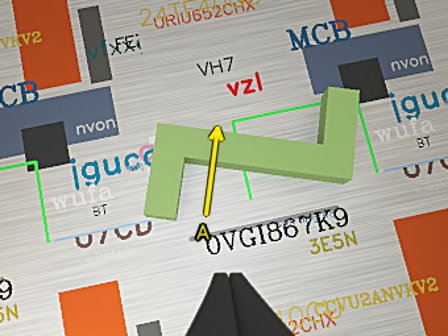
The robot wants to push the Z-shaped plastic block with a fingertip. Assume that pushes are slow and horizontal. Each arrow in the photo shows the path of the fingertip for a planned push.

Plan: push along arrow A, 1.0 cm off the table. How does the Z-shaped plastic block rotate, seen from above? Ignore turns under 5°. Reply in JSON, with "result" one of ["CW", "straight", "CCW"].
{"result": "CW"}
